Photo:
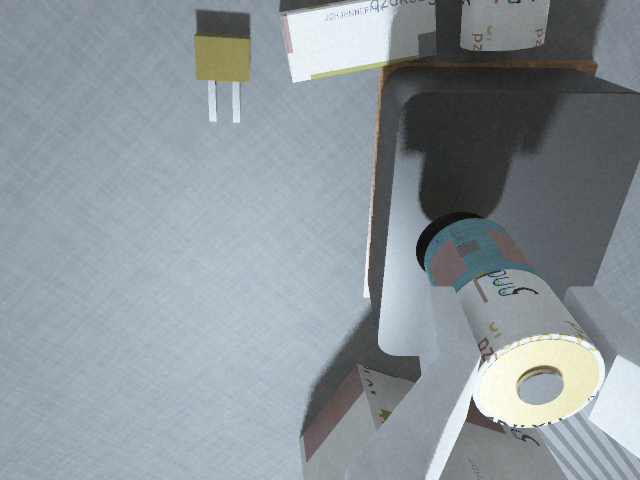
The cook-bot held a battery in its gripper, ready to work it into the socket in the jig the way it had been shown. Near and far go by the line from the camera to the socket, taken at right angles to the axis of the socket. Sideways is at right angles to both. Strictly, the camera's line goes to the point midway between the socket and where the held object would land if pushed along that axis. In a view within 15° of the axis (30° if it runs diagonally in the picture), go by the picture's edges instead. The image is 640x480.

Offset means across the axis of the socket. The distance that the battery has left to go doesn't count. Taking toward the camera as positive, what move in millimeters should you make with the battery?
-7.1 mm
